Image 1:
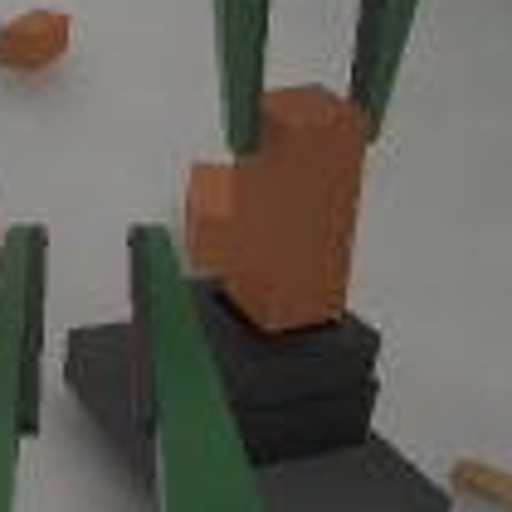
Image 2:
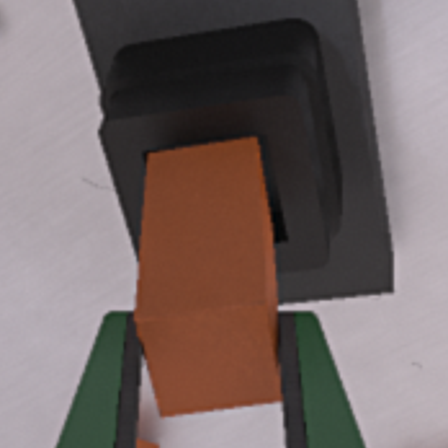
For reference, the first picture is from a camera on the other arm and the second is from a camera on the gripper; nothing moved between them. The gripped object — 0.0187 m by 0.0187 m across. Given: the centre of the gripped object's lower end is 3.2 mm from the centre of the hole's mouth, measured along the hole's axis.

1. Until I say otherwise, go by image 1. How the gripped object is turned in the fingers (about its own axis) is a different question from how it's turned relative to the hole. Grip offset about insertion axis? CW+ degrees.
-10°

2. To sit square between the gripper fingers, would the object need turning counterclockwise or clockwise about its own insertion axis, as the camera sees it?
Clockwise

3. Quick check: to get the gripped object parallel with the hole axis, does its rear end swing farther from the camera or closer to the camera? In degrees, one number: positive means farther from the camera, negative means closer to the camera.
4

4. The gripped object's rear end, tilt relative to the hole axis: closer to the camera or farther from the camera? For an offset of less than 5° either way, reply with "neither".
neither

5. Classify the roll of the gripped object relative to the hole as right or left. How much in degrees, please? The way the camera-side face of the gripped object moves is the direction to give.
2° left

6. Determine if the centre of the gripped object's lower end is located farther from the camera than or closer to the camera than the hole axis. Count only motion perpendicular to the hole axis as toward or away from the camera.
closer

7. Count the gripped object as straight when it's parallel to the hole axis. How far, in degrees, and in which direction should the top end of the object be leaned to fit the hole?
5° to the right

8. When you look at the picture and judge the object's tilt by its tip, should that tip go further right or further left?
The tip should go further left.
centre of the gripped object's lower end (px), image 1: [283, 304]
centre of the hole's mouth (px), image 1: [272, 310]
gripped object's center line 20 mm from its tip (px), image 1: [291, 223]
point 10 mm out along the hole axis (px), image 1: [280, 270]
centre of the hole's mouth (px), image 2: [216, 197]
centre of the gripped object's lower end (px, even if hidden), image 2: [211, 191]
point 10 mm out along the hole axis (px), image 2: [210, 229]
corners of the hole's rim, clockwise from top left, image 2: [141, 151], [266, 134], [288, 241], [171, 255]
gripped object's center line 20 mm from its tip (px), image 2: [211, 255]
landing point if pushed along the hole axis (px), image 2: [213, 181]
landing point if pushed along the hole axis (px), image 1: [280, 317]

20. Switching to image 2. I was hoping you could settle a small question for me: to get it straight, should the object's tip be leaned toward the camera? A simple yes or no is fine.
Yes
